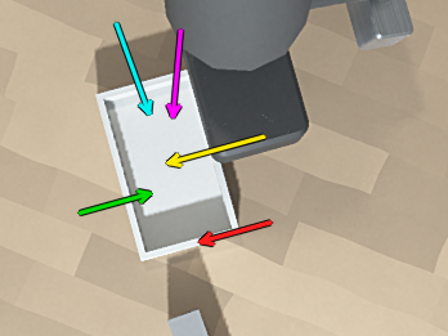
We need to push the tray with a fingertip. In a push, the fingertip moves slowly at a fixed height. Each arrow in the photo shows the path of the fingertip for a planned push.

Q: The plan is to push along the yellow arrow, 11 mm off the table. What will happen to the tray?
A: It slides along with almost no turn.
